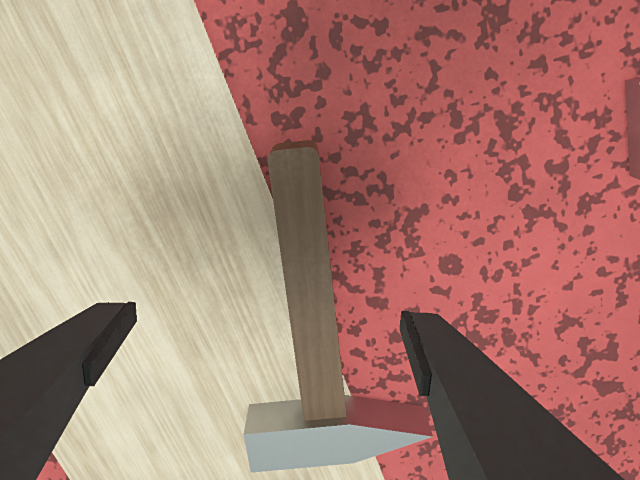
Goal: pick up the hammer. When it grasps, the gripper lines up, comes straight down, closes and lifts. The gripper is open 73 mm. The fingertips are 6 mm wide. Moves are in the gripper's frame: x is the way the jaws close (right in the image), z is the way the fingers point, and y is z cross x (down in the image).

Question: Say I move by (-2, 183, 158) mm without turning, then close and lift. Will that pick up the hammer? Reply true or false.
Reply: false
